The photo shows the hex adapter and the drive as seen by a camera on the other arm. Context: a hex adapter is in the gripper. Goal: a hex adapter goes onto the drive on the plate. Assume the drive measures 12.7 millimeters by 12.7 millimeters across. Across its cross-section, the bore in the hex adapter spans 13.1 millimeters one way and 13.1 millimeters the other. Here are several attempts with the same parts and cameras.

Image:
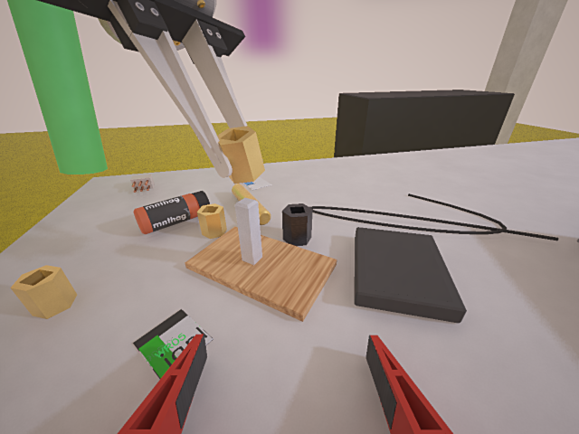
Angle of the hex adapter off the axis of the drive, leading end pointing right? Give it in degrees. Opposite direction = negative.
9.8
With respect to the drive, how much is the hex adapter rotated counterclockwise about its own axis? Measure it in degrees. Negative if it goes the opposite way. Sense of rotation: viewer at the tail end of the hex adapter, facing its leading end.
-1.6
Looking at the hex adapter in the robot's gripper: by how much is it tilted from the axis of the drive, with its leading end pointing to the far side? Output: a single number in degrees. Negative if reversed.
10.7

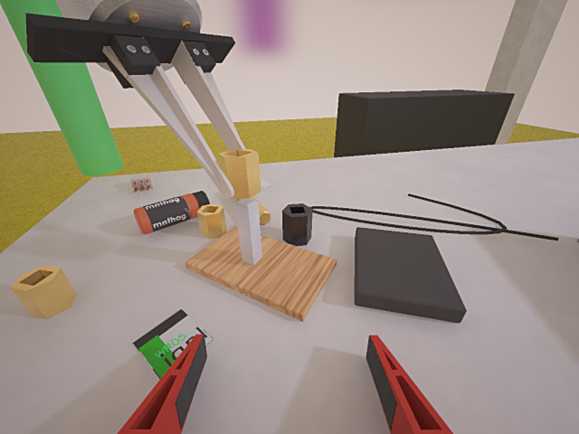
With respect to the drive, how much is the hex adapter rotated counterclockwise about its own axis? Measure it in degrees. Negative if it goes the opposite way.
-1.6
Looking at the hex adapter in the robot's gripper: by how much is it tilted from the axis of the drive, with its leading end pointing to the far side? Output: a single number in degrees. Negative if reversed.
-2.6

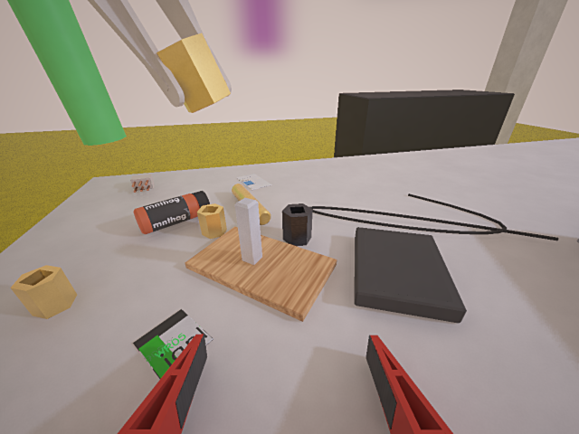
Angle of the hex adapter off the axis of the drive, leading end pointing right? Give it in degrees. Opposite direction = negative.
21.3
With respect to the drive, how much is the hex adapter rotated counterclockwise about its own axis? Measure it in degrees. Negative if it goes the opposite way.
-3.0
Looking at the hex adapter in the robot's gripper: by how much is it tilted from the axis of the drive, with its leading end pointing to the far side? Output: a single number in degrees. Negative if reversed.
0.4

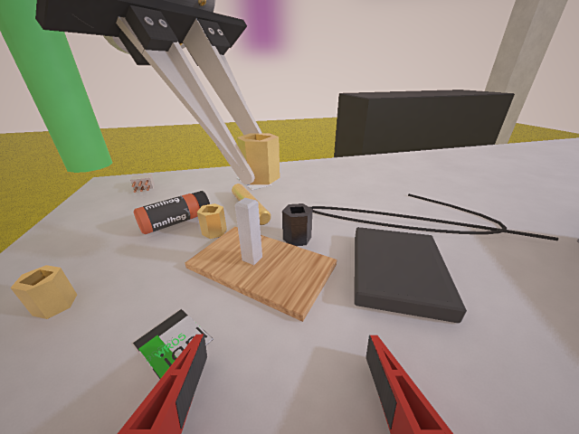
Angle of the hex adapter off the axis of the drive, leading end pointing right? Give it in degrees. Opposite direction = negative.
0.0
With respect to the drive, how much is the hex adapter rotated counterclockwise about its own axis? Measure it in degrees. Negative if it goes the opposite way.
0.1
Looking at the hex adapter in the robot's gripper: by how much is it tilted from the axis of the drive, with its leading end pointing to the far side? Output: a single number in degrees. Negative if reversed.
0.0

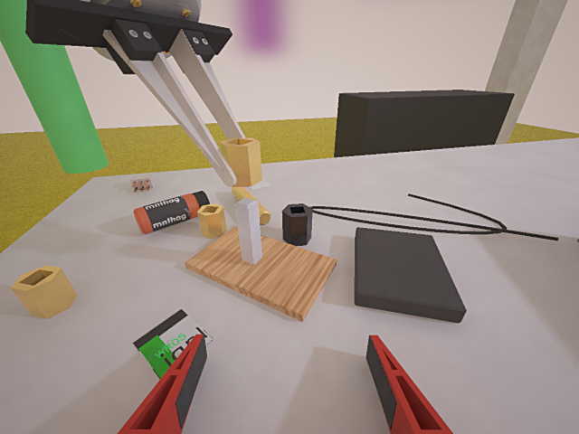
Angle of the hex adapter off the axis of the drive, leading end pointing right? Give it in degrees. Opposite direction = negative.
0.0
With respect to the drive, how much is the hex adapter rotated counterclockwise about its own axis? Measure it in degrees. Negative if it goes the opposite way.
0.0
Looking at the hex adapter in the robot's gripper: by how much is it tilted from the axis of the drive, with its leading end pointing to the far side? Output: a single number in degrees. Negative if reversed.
0.0

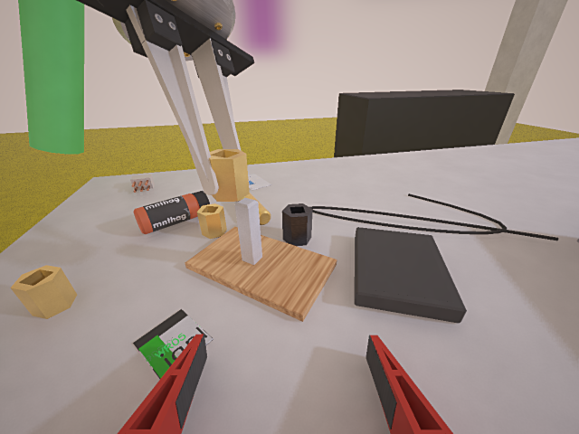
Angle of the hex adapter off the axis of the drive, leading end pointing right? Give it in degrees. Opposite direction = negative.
-0.9
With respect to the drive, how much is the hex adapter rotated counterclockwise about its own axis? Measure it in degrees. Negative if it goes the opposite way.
1.8
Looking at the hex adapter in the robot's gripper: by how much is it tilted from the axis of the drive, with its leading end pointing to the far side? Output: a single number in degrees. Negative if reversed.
-0.2

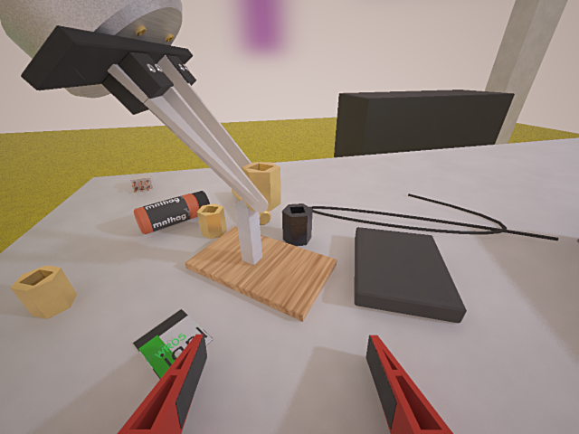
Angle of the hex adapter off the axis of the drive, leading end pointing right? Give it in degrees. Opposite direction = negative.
-1.2
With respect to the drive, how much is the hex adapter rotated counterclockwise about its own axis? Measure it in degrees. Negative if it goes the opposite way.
-0.1
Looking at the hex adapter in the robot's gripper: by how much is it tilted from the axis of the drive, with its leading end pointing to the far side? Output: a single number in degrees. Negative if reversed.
-1.8

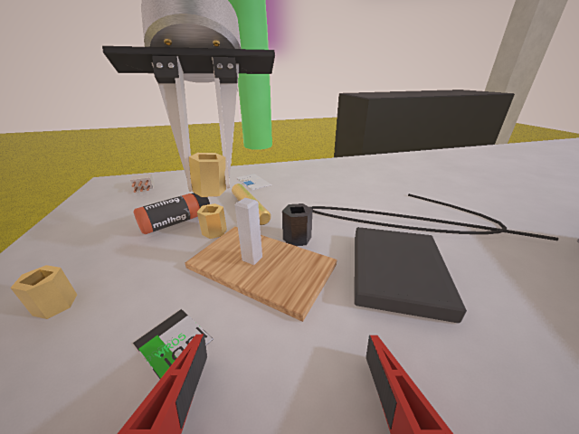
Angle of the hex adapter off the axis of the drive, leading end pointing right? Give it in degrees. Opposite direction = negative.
-7.0
